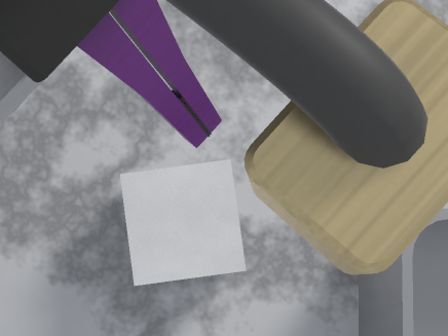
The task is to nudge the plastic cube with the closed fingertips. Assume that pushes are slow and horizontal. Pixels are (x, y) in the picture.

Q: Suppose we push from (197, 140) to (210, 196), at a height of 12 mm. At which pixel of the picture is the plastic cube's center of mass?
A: (182, 221)

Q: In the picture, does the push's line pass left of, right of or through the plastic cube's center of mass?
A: Right of it

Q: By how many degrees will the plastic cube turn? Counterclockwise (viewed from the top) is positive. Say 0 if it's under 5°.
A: -19
